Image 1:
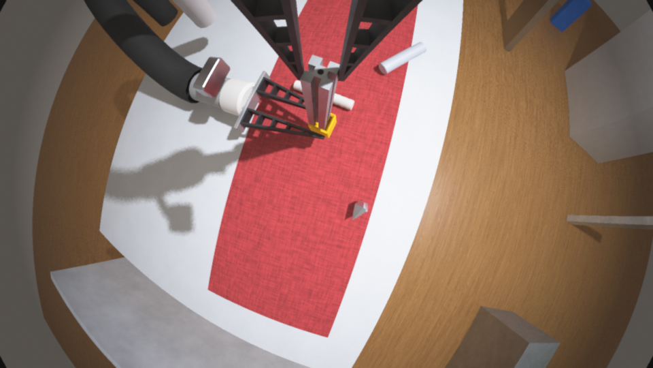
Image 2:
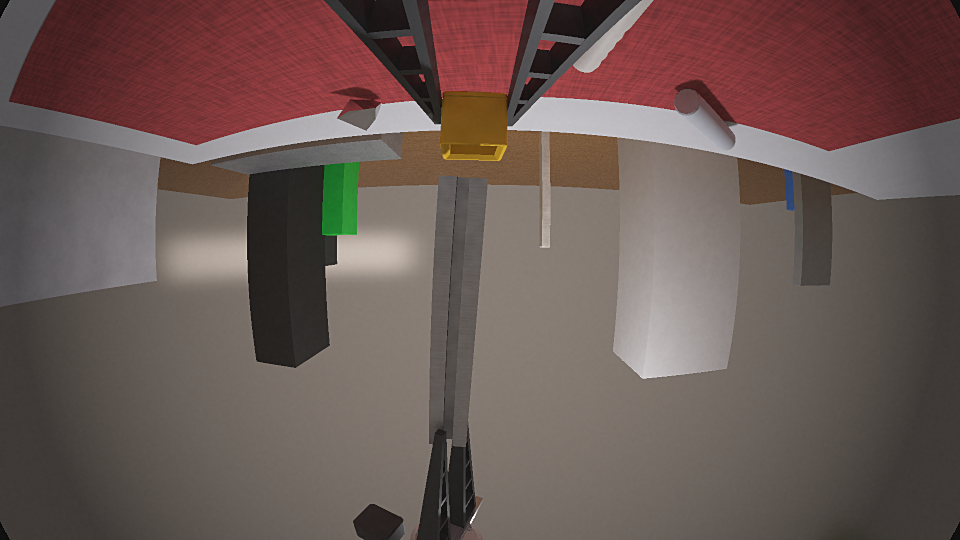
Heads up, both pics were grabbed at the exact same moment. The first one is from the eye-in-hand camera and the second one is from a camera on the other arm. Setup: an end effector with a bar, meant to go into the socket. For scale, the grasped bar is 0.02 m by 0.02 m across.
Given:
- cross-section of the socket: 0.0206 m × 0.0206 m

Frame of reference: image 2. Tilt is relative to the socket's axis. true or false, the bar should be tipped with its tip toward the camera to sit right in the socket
false
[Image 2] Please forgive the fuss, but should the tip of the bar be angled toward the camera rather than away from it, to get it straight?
No
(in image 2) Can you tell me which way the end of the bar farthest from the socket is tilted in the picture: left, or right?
Left
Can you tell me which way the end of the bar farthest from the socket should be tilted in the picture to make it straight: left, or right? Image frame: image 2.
Right
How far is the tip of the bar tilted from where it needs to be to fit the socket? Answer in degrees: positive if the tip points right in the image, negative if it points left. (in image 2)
+2.8°
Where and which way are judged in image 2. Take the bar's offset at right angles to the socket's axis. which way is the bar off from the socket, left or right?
left
